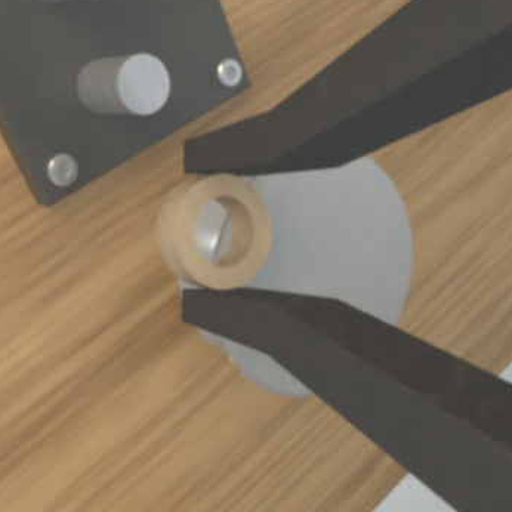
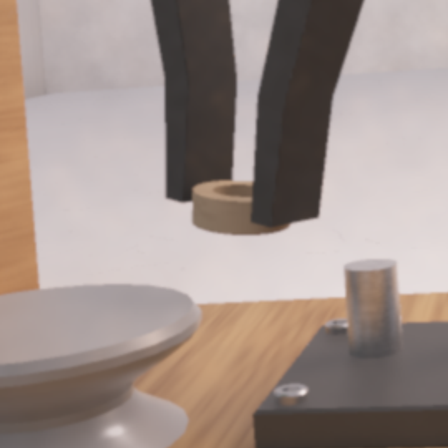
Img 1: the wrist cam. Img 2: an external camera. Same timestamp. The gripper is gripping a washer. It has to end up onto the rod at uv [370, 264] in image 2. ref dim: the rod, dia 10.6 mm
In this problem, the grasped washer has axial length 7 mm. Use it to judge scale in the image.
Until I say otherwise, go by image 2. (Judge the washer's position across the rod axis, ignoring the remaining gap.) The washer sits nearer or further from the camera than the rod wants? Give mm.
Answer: Further, 11 mm.
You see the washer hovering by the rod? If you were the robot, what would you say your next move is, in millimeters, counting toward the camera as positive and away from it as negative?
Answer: +11 mm
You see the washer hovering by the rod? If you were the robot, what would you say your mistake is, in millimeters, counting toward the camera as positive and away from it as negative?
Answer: -11 mm
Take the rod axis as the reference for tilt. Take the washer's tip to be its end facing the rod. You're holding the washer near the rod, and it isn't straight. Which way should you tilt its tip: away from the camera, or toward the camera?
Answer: toward
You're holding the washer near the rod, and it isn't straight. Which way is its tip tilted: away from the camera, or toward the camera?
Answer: away
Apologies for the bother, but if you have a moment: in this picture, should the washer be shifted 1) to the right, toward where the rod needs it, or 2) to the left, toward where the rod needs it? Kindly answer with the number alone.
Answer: 1
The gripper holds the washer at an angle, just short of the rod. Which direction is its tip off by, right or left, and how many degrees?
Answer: Left, 7 degrees
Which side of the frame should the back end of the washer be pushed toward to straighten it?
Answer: Left
